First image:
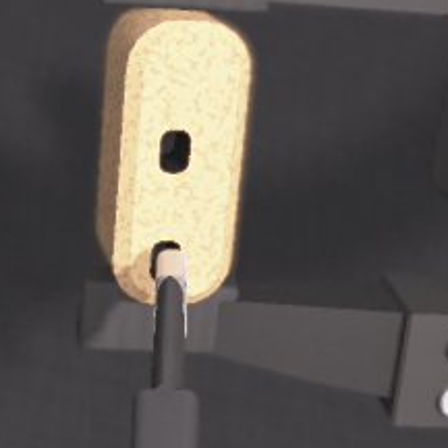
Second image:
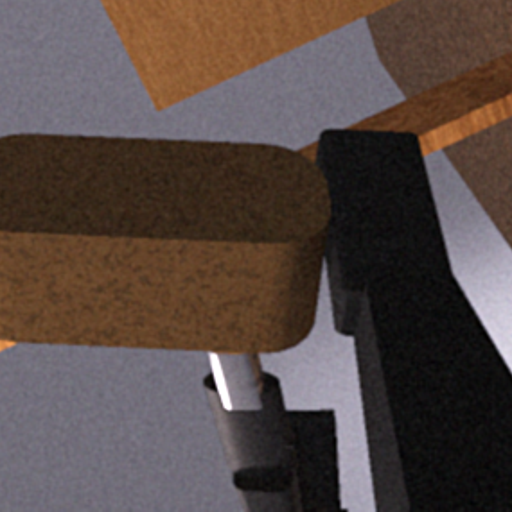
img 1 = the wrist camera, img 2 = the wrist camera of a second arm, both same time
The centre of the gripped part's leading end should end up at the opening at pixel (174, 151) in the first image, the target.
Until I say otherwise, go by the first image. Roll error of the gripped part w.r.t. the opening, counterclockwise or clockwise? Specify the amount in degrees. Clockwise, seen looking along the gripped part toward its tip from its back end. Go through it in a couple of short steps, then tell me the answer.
Across its tip, its midline runs from (157, 267) to (187, 267)
Matched to the opening, that would run from (157, 266) to (187, 269)
So it's rolled about 7° counterclockwise
Answer: 7 deg counterclockwise
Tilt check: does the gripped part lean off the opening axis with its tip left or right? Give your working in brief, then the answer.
Tip at (172, 267)
30 mm back along its center line: (165, 422)
If it were straight, that would be at (234, 370)
The difference has a component of 64.8 px left
At about 9.63 px/mm, that's 64.8 / 9.63 = 6.7 mm
Its back end leans asin(6.7 / 30) = 13° that way, so its tip points right
Answer: right
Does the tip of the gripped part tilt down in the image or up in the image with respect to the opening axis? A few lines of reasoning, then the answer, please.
Tip at (172, 267)
30 mm back along its center line: (165, 422)
If it were straight, that would be at (234, 370)
The difference has a component of 52.7 px down in the image
At about 8.85 px/mm, that's 52.7 / 8.85 = 6.0 mm
Its back end leans asin(6.0 / 30) = 12° that way, so its tip points up in the image
Answer: up
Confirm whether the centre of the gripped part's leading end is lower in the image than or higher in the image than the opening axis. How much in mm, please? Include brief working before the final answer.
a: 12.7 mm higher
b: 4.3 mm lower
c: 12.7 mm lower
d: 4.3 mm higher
Tip at (172, 267), opening at (174, 151)
Gap along the axis ≈ 6.5 mm
Pushed straight in, it lands at (161, 250)
Its miss has a component of 97.6 px down in the image
Scale that way ≈ 7.69 px/mm
Offset = 97.6 / 7.69 = 12.7 mm
Answer: c
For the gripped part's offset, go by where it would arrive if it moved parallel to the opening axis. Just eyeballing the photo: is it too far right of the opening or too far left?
It's too far left.
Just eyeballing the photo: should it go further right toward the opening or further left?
It should go further right.
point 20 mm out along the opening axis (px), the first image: (213, 200)
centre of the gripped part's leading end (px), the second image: (230, 339)
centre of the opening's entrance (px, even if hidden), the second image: (114, 294)
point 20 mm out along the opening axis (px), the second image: (111, 423)
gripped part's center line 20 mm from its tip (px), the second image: (253, 429)
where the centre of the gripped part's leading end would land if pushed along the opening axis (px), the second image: (234, 295)
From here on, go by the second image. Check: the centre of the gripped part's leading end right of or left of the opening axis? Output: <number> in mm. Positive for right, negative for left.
12.7
